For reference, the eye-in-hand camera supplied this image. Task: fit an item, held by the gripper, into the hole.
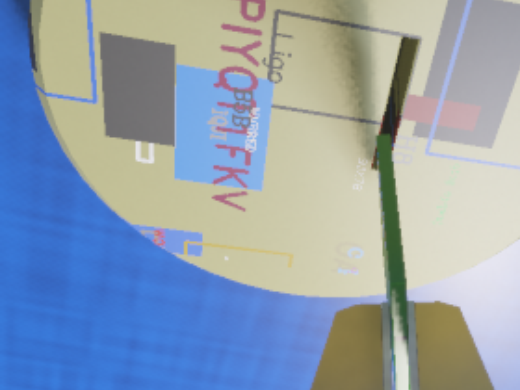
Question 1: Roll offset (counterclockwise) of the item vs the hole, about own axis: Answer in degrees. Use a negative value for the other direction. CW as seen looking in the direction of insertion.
13.2
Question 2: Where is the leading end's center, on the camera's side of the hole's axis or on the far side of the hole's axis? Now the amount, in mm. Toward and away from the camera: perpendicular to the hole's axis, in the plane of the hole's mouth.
far side, 9.4 mm
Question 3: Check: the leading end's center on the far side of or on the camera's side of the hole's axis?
far side
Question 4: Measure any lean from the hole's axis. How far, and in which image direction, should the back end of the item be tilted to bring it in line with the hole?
1.8° to the left
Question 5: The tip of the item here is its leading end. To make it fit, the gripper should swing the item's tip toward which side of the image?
Right
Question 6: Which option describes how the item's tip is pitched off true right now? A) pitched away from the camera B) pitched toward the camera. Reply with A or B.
A
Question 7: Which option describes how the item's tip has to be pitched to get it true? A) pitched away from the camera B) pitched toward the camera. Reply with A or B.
B
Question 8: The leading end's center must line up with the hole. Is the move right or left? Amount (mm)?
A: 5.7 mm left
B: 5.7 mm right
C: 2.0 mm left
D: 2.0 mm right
D
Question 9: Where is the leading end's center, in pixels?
[386, 199]
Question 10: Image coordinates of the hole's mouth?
[394, 108]
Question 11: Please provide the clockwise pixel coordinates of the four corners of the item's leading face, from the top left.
[375, 134], [390, 133], [395, 257], [383, 257]
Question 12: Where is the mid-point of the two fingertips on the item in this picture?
[398, 311]
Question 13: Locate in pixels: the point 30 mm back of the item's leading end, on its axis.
[400, 338]
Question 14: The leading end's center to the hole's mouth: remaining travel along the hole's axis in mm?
10.1 mm
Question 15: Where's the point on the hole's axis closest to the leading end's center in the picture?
[396, 150]
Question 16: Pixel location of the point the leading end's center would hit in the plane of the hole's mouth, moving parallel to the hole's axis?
[384, 157]
